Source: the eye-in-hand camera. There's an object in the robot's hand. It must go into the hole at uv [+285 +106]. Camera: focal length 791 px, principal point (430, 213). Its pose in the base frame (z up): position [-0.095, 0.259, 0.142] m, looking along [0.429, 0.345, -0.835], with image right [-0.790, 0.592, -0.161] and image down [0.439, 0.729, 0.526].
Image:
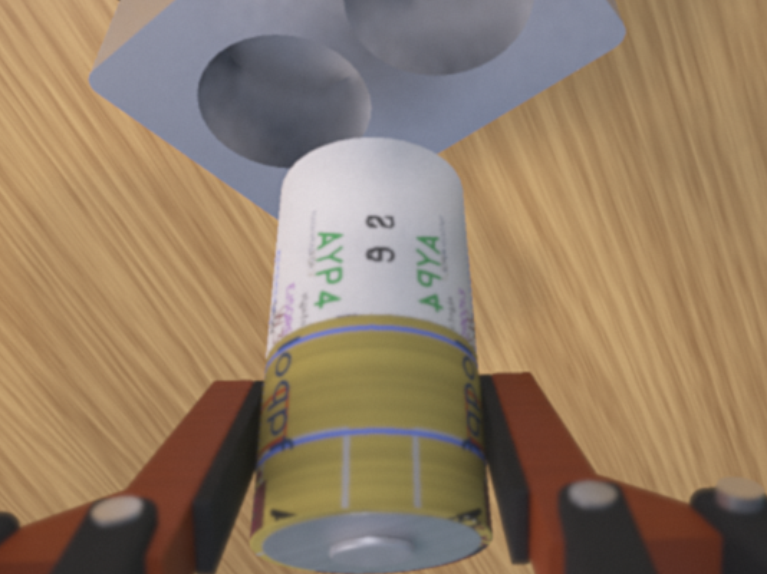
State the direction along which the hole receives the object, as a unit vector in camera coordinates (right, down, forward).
[-0.04, -0.73, 0.68]

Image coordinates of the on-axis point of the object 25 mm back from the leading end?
(372, 316)

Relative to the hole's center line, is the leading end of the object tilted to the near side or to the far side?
near side

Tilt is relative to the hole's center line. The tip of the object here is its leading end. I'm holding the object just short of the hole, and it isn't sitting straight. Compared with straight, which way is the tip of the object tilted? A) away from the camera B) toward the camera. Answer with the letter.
B

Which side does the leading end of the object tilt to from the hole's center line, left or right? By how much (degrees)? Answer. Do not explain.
1° left

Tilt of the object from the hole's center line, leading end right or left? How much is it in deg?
1° left

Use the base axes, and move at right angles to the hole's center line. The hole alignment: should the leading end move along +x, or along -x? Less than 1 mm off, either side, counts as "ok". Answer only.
+x

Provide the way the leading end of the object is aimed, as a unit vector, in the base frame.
[-0.06, -0.40, -0.92]

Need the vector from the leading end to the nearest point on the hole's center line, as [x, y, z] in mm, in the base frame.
[12.3, -12.1, 4.2]

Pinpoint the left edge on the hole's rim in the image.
(197, 99)

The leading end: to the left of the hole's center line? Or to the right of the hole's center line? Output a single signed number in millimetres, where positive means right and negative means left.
17.8

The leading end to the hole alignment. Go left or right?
left

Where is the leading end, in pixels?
(373, 197)

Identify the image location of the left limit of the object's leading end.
(281, 191)

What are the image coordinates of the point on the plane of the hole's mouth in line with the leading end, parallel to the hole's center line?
(374, 114)

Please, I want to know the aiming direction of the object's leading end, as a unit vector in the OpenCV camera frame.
[-0.04, -0.80, 0.60]

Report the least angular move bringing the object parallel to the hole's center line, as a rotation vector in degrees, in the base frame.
[5, -3, 1]
